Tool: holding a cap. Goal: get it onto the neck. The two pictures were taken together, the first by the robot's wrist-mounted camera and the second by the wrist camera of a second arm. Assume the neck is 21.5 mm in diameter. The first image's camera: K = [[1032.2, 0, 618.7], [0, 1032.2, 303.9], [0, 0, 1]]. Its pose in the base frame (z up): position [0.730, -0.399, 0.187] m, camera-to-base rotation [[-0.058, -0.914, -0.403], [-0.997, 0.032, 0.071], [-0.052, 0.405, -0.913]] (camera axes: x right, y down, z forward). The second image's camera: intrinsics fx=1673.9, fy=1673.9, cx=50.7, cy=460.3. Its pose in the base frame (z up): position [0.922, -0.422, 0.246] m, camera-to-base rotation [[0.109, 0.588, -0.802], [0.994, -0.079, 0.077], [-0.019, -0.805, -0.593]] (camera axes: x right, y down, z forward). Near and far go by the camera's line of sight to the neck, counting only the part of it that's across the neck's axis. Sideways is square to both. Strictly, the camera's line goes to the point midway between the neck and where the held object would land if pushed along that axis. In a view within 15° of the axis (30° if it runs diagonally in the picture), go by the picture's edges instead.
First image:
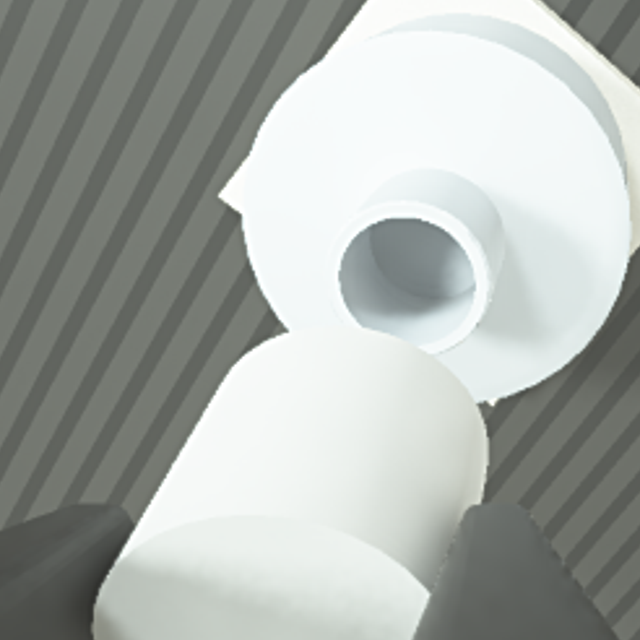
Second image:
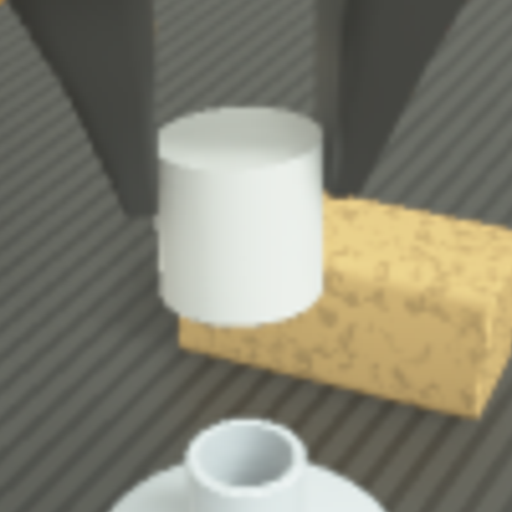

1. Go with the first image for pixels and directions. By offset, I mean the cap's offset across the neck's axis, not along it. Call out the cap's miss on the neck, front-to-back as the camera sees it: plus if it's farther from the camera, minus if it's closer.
+5.2 mm

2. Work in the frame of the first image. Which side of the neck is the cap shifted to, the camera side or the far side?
The far side, 5.2 mm.

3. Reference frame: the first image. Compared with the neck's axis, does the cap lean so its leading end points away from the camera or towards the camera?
towards

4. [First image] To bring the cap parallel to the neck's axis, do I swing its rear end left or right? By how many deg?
4 deg left
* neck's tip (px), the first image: [407, 282]
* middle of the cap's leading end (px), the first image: [351, 442]
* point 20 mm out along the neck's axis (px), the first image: [373, 341]
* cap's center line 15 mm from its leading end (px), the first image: [315, 543]
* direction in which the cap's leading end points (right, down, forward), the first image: [-0.02, -0.47, 0.88]
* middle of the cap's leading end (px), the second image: [241, 289]
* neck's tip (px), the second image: [246, 455]
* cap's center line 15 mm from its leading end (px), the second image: [238, 209]
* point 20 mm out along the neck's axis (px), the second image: [246, 368]
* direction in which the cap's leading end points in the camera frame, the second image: [0.09, 0.84, 0.53]
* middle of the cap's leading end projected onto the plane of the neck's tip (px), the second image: [241, 434]
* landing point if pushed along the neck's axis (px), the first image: [410, 326]

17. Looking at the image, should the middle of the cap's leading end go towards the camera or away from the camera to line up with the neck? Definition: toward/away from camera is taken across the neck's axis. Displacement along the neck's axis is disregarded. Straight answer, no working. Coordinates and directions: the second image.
towards

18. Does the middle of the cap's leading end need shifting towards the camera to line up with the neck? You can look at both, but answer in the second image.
yes
